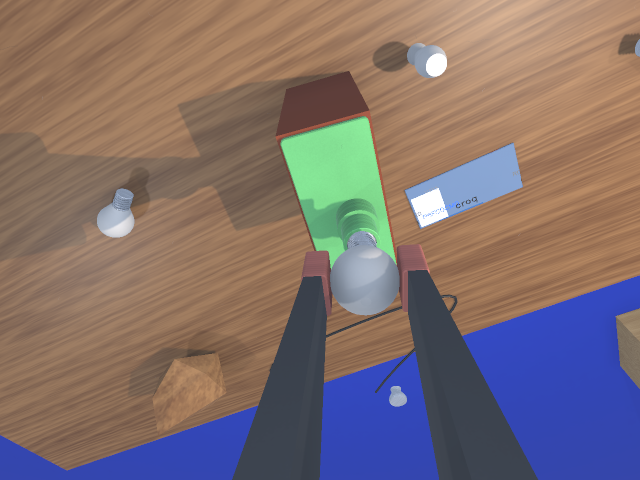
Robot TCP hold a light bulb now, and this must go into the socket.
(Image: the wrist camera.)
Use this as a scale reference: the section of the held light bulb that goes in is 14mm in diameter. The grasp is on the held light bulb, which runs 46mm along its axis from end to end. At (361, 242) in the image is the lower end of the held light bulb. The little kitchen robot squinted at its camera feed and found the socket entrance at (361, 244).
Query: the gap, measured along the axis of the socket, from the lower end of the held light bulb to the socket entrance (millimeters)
5.8 mm
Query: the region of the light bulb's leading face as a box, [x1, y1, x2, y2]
[348, 230, 375, 254]
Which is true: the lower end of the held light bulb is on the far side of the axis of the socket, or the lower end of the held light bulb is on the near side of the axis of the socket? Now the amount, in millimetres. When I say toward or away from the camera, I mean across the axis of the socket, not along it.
Near side, 4.9 mm
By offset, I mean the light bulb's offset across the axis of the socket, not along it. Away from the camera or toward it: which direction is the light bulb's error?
Toward the camera.
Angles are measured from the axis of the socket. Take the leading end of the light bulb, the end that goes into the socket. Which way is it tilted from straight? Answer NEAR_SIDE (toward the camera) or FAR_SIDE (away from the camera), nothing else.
FAR_SIDE
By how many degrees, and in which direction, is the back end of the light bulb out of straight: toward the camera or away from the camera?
5.0°, toward the camera
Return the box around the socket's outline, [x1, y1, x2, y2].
[347, 231, 376, 256]
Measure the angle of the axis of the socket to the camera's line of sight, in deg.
35.1°
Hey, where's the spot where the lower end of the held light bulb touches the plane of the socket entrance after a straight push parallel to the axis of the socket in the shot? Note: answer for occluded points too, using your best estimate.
(360, 236)
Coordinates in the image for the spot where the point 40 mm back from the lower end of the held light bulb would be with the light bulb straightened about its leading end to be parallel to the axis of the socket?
(373, 297)
